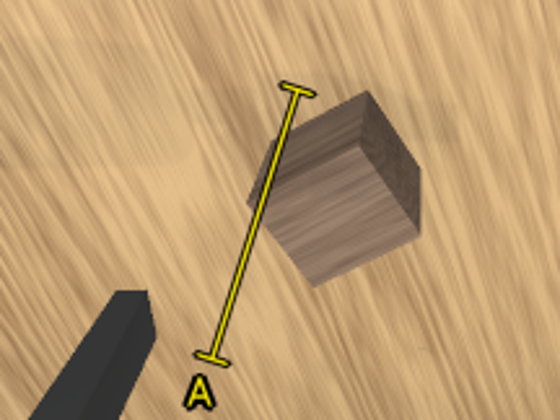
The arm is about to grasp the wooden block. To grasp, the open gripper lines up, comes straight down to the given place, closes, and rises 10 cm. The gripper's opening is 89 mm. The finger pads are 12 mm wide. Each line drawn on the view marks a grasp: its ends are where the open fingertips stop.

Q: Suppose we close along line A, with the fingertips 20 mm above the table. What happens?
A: A finger catches its edge, and pushes it aside.
